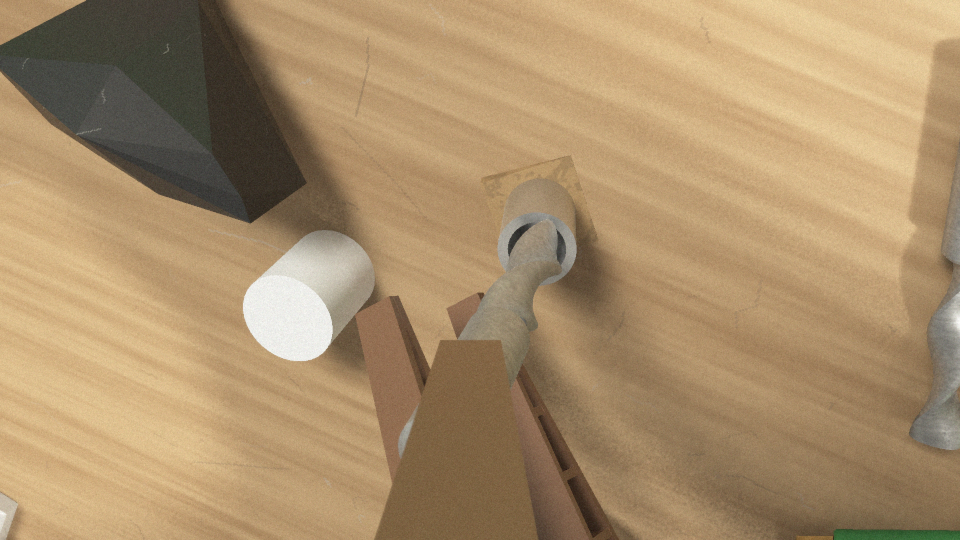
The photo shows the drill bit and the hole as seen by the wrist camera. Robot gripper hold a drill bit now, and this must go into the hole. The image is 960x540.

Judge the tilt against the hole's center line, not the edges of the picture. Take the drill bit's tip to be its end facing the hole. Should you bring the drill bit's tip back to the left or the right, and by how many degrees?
The left, 8.5°

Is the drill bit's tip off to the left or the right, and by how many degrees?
The right, 8.5°

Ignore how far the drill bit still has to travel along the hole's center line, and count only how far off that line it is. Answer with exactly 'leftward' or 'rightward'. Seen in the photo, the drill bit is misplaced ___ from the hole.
rightward

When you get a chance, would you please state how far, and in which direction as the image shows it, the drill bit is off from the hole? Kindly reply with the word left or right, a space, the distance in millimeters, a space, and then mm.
right 1.8 mm

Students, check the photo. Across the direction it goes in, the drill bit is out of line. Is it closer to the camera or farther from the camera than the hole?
Closer
